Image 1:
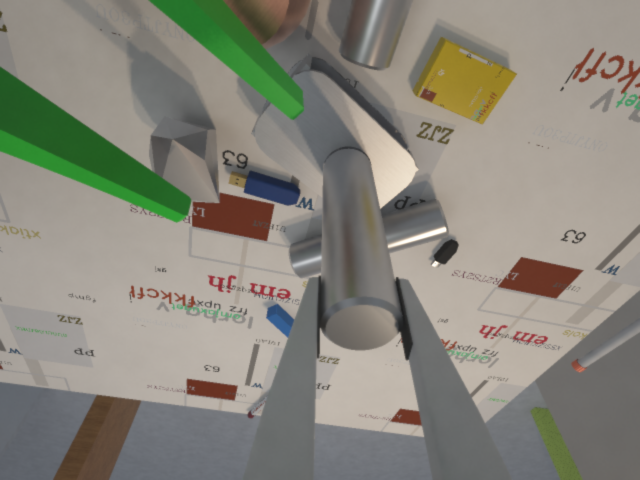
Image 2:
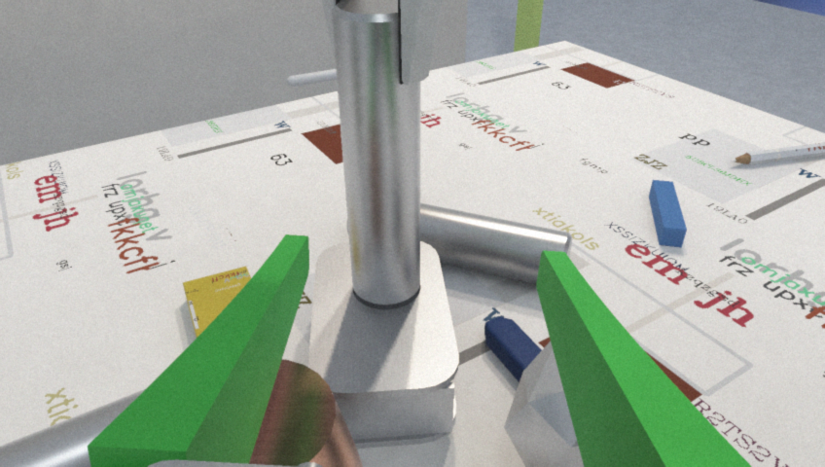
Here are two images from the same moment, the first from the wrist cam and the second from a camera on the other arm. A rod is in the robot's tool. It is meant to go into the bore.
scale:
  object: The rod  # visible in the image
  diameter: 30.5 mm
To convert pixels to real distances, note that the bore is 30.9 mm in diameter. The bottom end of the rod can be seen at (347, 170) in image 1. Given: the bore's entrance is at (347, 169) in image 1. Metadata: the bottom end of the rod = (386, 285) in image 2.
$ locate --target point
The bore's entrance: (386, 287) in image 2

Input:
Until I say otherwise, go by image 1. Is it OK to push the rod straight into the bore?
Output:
Yes. It's lined up and straight, so guide it straight in.
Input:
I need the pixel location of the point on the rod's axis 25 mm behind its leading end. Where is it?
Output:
(349, 190)
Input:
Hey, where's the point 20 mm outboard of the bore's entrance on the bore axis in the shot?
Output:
(348, 185)
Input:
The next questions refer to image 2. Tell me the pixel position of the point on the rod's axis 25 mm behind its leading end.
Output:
(384, 240)
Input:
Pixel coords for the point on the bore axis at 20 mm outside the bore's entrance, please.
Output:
(385, 251)
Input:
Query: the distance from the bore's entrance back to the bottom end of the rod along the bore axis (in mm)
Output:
1.0
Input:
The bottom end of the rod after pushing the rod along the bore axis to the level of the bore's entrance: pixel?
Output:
(386, 287)
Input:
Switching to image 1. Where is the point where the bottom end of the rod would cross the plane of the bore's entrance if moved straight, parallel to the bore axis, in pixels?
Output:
(347, 169)
